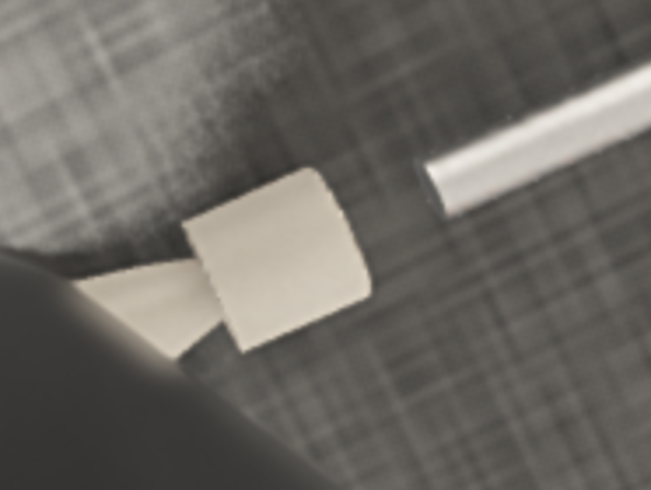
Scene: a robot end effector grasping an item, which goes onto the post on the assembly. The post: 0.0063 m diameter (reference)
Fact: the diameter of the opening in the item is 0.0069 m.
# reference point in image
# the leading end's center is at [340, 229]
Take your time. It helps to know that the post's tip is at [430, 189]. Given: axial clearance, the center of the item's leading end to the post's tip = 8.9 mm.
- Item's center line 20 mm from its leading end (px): [141, 318]
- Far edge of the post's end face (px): [424, 192]
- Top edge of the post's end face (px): [415, 158]
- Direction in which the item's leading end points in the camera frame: [0.91, -0.42, -0.07]
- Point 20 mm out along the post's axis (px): [229, 279]
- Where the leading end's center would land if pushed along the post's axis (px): [430, 189]
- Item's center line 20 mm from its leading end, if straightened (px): [141, 319]
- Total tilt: 0 deg
